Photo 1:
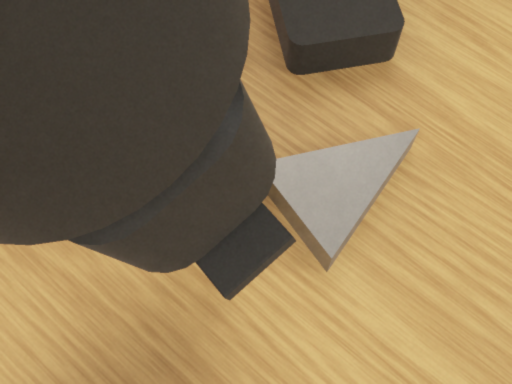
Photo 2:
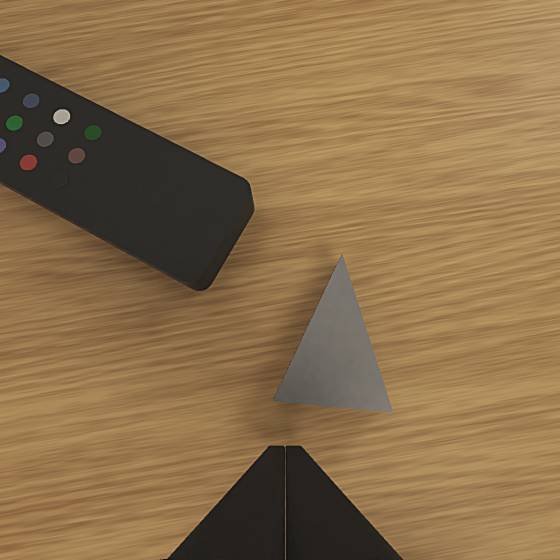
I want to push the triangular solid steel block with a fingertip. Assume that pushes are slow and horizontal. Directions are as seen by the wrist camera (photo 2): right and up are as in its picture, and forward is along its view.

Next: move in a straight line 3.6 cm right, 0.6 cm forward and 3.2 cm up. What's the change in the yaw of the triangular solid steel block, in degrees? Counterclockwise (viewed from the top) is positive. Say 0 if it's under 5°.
26

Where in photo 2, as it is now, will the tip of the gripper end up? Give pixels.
[373, 364]
